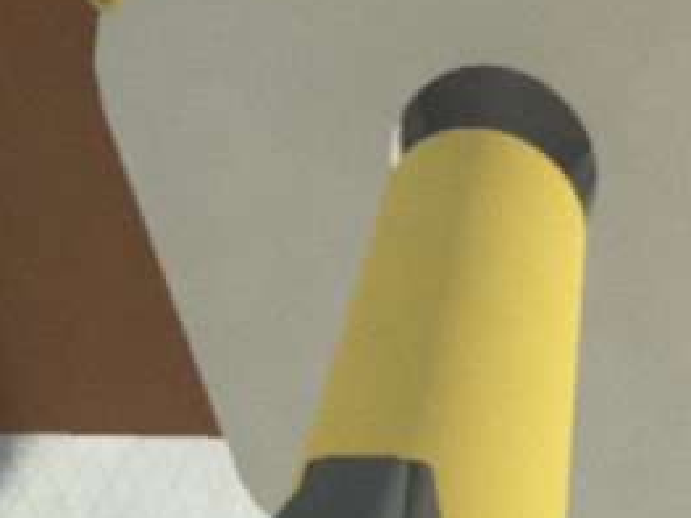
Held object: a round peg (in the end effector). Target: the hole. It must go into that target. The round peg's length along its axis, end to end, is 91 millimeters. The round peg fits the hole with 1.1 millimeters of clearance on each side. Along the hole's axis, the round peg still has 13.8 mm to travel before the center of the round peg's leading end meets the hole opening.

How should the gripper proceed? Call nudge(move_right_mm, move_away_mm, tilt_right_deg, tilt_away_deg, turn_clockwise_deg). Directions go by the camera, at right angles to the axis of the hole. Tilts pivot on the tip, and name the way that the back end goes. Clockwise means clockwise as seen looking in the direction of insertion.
nudge(0.1, 0.4, 0, 0, 0)
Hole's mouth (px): [495, 174]
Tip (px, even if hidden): [485, 224]
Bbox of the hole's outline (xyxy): [391, 65, 596, 267]
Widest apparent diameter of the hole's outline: 214 px
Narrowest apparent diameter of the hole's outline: 192 px
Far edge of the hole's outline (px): [478, 264]
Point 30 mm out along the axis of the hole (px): [471, 299]
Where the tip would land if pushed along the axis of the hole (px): [495, 171]
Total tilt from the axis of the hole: 0°
